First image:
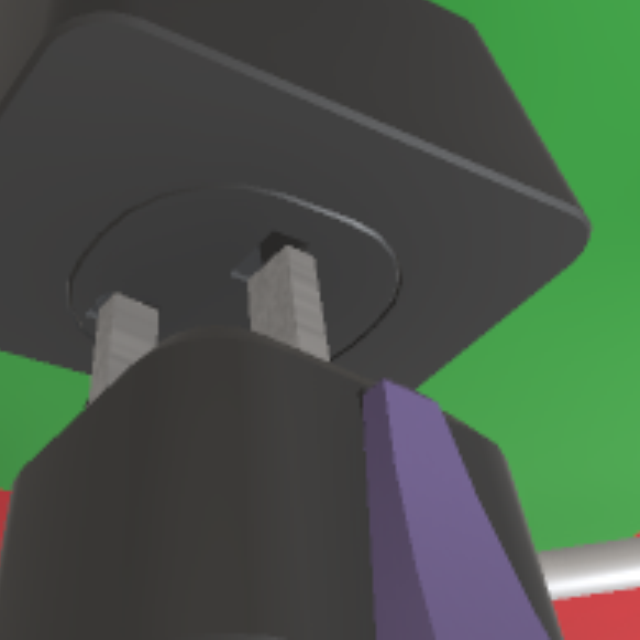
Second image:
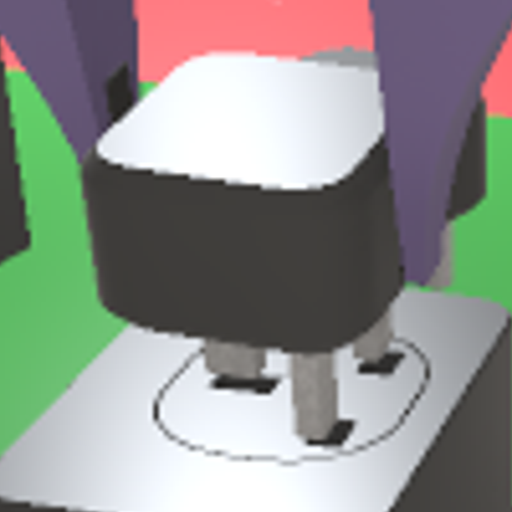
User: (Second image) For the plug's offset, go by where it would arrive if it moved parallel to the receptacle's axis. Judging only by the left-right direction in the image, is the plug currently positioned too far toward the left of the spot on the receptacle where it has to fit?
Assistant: Yes
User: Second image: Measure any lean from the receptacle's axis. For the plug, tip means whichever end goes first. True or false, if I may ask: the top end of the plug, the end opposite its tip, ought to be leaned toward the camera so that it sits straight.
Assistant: False
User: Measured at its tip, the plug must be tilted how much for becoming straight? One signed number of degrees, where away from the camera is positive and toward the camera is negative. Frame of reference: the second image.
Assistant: -4°
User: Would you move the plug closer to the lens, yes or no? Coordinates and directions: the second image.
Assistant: Yes
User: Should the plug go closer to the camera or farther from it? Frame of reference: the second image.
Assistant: Closer
